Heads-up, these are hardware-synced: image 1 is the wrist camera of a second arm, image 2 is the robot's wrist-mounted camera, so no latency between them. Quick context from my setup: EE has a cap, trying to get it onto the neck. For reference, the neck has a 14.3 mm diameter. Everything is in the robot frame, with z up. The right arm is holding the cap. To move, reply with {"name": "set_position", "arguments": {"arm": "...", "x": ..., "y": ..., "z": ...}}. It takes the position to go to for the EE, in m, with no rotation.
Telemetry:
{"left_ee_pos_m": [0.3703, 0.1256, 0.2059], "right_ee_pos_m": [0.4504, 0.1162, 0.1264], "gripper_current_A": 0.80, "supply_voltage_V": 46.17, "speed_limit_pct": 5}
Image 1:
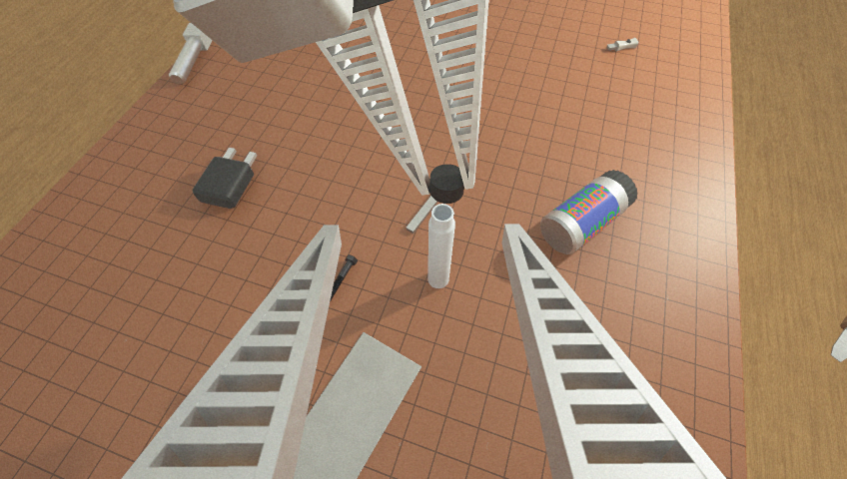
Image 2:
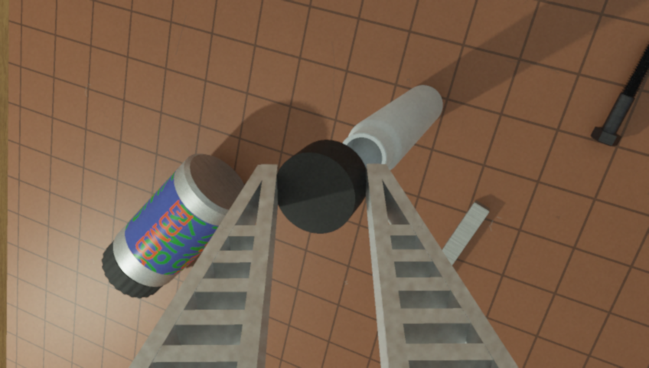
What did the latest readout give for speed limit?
5%
